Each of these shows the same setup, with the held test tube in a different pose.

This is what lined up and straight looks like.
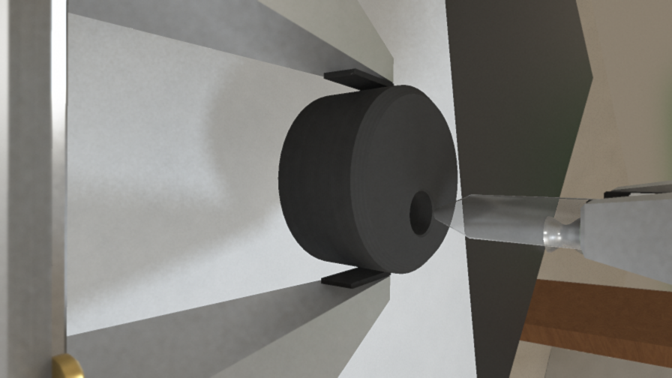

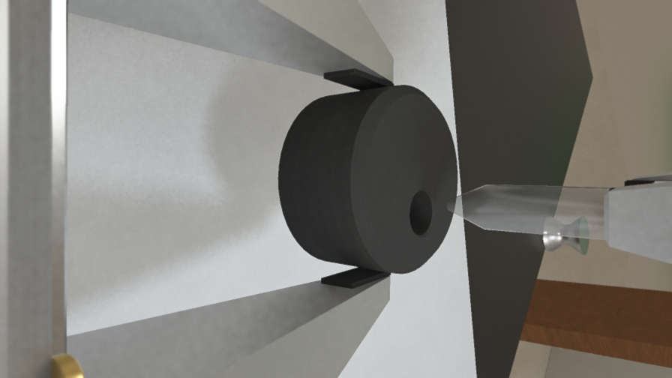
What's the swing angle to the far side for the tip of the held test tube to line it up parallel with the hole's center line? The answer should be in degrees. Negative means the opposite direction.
0
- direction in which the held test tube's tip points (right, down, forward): [-0.75, -0.02, 0.66]
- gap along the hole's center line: 6.7 mm

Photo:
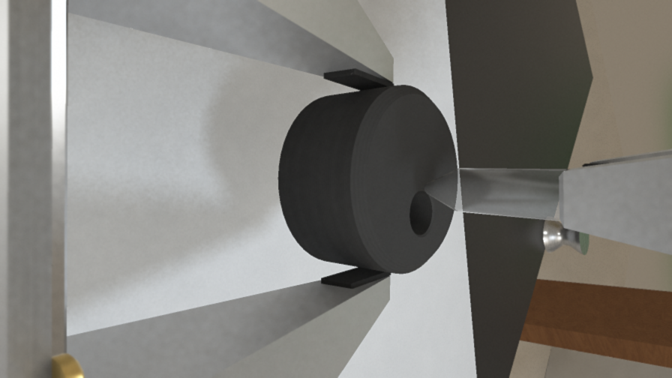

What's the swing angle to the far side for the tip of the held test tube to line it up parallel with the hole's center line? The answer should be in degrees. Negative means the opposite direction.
-6
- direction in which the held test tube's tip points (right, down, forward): [-0.66, -0.04, 0.75]
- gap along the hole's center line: 1.5 mm

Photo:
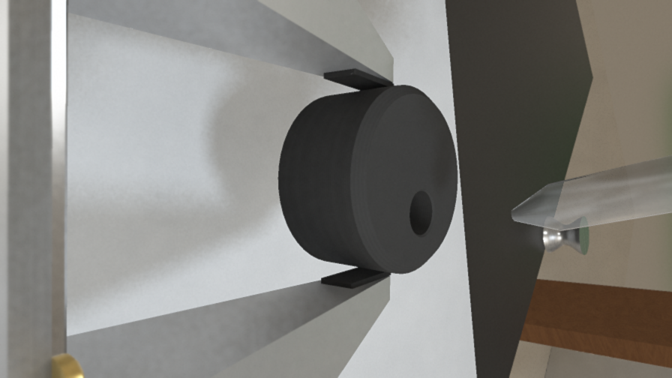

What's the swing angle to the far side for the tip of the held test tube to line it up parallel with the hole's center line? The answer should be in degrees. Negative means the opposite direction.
-3
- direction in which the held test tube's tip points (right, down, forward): [-0.70, 0.24, 0.67]
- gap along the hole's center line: 19.4 mm
